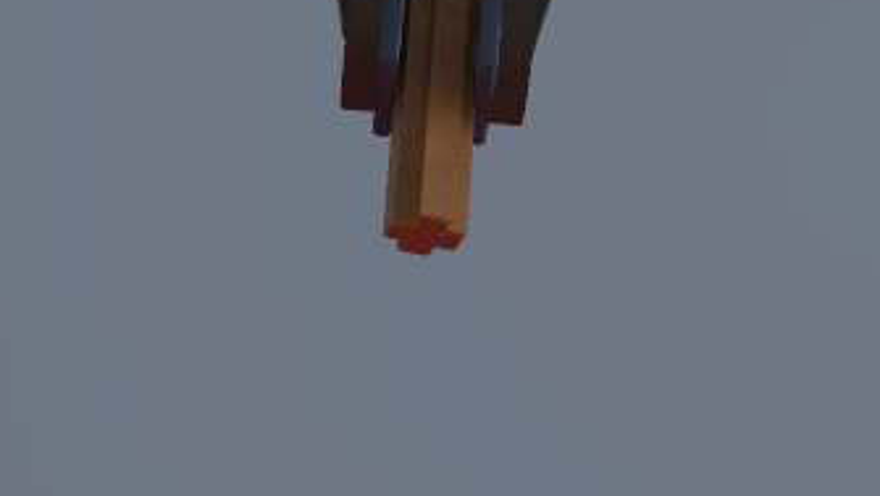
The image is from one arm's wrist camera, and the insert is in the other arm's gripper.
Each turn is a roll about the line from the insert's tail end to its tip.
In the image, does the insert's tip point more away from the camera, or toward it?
Toward
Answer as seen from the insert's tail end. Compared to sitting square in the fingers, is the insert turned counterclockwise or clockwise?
Counterclockwise
